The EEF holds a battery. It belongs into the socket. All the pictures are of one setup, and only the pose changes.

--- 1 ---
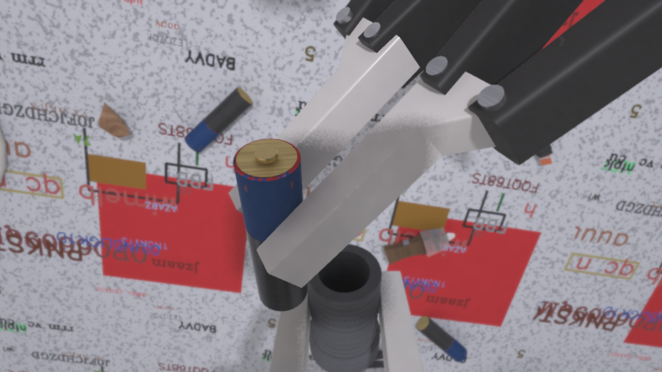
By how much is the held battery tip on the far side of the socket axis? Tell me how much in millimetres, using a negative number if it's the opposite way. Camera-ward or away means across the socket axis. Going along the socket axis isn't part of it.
-8.2

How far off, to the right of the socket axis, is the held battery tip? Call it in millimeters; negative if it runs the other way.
-18.9

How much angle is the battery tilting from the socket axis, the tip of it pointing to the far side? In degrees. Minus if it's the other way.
2

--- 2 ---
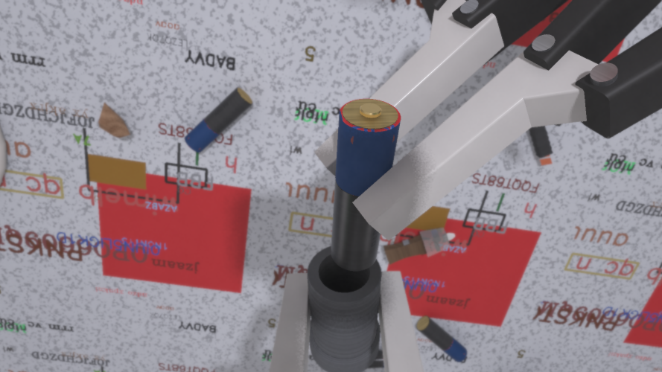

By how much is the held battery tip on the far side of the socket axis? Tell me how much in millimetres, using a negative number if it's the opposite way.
1.5

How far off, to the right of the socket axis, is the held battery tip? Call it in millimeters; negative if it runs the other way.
2.9

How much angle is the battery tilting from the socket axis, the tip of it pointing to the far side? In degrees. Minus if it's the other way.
1

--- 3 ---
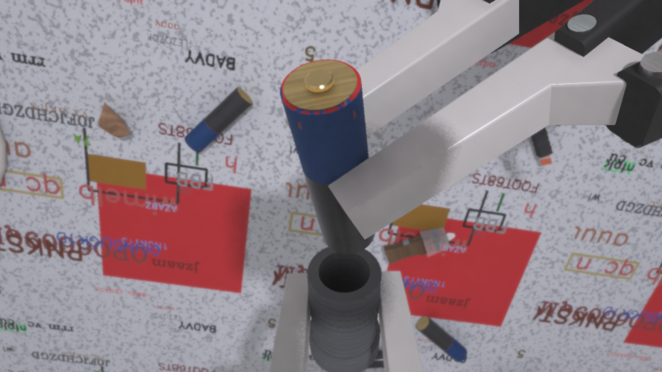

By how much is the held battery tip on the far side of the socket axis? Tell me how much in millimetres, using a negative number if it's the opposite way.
-6.2

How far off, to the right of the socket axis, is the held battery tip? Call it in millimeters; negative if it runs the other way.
1.3

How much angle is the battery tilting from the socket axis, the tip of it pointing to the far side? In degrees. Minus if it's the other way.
13

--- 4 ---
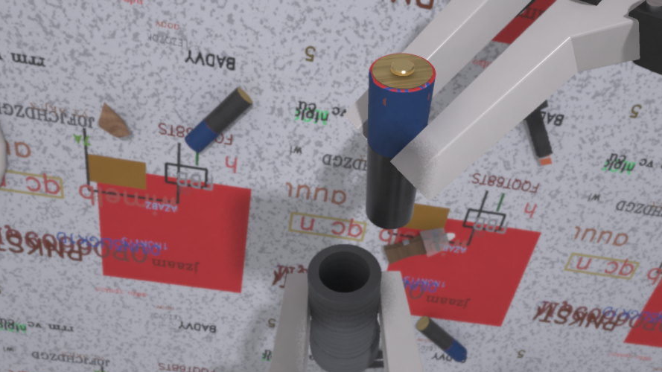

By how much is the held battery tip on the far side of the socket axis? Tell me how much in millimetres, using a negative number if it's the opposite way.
10.0

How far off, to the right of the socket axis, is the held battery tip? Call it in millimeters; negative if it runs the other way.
13.0

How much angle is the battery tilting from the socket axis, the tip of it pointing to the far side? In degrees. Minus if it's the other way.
9

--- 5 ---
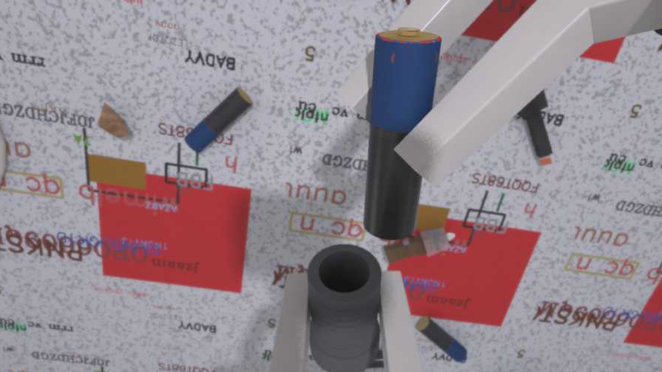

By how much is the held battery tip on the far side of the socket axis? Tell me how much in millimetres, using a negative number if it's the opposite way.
-2.0

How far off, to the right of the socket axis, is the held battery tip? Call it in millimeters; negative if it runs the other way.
12.5

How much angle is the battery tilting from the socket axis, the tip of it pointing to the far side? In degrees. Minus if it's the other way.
-11

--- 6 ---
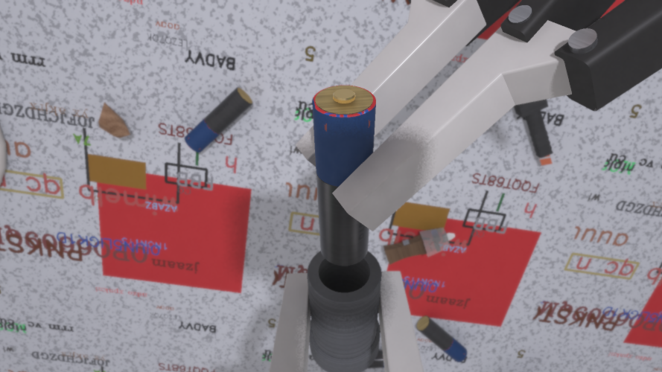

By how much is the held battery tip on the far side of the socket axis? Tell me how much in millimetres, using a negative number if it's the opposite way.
0.0

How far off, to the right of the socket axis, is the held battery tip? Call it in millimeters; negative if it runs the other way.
0.0

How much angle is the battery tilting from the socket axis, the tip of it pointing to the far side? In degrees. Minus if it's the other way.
0
